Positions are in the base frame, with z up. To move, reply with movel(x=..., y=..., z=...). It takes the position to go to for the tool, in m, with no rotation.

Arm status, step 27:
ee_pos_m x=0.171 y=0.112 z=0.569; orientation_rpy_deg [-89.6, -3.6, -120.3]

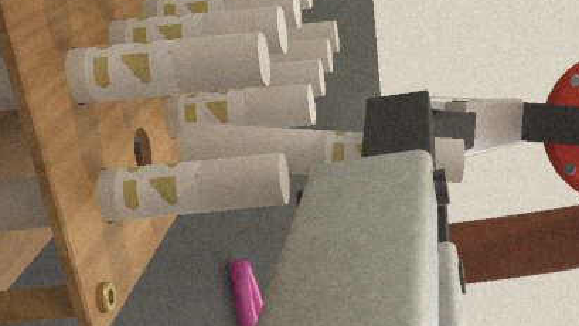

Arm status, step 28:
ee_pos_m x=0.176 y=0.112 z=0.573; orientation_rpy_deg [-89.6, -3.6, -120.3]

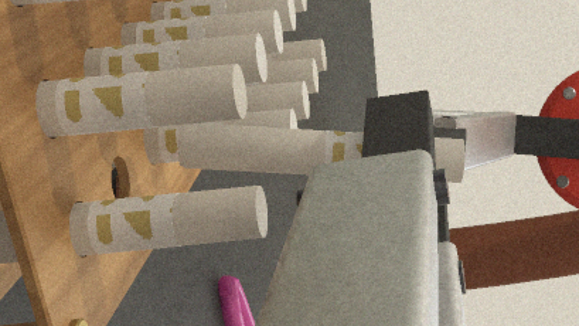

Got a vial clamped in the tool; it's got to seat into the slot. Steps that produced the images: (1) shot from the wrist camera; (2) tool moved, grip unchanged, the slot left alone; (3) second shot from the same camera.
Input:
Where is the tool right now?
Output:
x=0.176 y=0.112 z=0.573

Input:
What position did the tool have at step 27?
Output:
x=0.171 y=0.112 z=0.569
